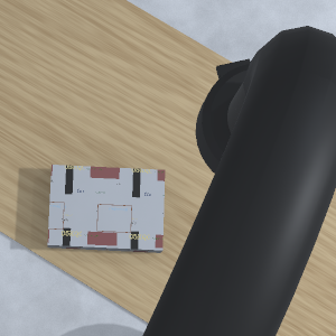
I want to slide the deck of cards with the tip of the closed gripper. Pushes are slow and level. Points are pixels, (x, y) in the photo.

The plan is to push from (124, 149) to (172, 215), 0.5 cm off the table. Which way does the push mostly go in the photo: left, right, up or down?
down

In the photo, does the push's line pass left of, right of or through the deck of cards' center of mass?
Right of it

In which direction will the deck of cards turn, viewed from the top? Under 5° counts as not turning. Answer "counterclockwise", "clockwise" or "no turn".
clockwise
